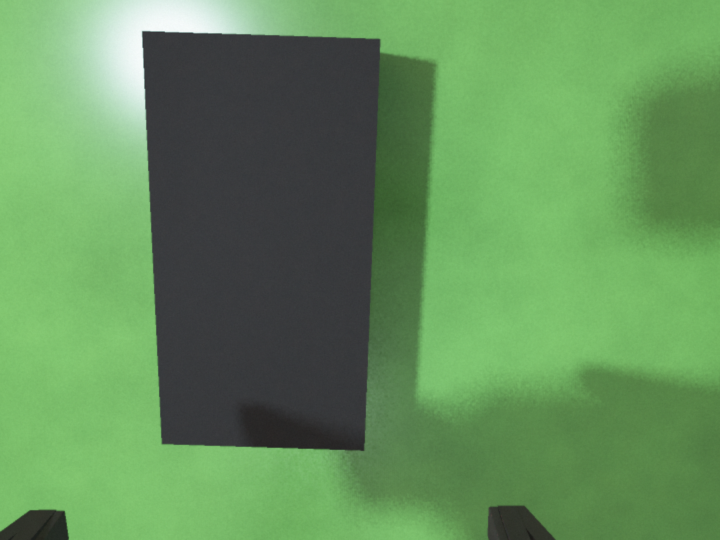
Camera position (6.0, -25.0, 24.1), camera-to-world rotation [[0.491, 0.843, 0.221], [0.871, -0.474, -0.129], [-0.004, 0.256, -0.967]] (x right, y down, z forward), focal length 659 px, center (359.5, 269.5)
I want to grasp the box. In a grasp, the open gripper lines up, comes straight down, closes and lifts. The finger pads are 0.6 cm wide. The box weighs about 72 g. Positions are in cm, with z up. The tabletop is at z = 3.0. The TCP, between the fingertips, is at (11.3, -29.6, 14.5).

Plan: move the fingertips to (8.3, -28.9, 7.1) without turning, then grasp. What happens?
It's held firmly, and lifts cleanly.

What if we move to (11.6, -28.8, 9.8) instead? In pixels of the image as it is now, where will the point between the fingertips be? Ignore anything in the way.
(337, 390)

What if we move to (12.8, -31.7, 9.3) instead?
(264, 473)

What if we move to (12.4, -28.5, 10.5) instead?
(367, 428)

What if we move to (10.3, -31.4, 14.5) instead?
(157, 520)
